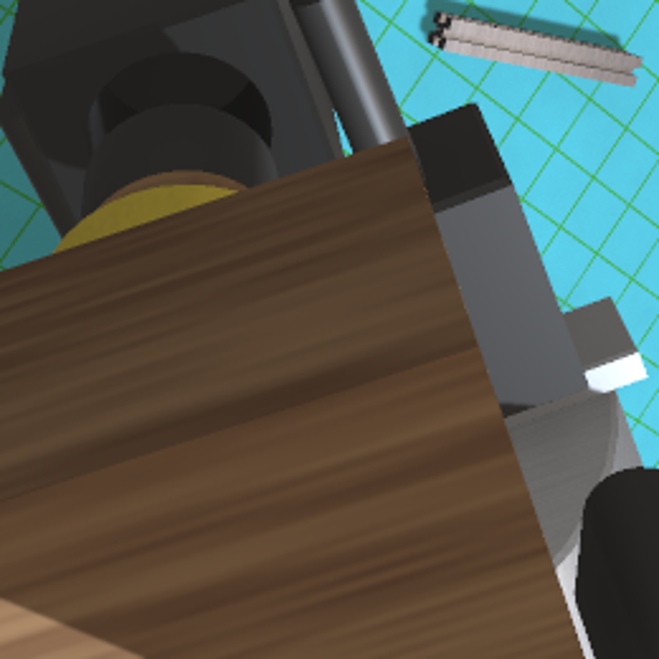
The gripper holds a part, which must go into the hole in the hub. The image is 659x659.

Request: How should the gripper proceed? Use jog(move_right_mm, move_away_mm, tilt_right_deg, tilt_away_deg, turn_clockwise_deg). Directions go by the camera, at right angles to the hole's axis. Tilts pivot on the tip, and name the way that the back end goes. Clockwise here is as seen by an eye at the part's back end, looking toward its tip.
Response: jog(-0.1, 0.1, 0, 1, 0)
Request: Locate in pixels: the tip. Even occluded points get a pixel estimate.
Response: [181, 184]
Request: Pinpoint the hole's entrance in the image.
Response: [179, 134]
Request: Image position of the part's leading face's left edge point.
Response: [89, 188]
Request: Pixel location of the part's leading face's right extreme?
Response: [272, 181]
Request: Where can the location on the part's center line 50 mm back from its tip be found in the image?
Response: [189, 526]
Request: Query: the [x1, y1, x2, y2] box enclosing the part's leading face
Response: [89, 103, 272, 261]
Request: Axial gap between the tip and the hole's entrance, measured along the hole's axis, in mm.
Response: 11.1 mm
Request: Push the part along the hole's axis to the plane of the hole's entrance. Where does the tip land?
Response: [180, 134]
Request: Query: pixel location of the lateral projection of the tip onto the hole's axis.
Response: [181, 185]
